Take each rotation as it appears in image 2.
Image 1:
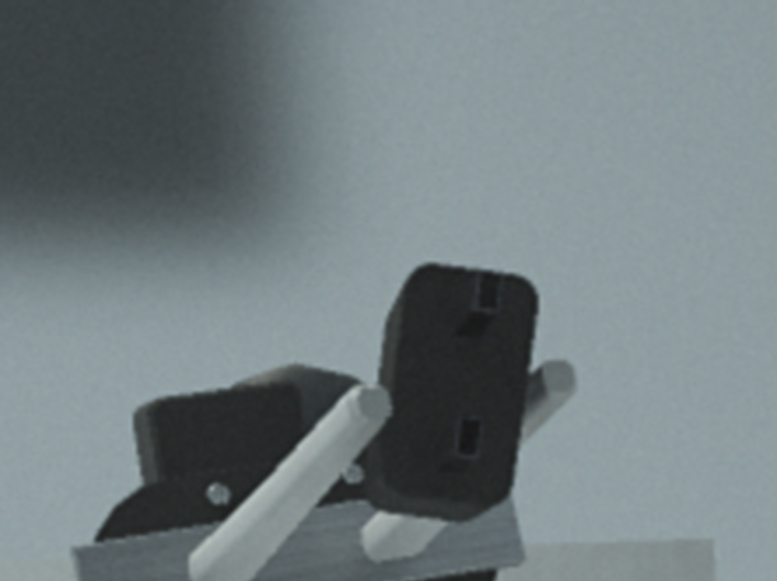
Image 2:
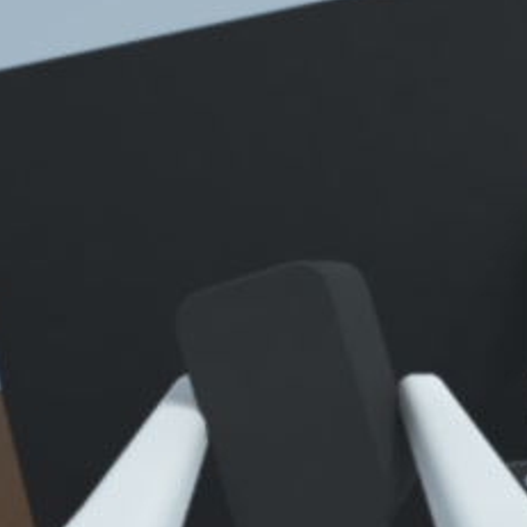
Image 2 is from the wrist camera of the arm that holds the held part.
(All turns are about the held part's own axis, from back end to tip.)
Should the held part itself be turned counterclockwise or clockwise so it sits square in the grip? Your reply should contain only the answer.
Clockwise
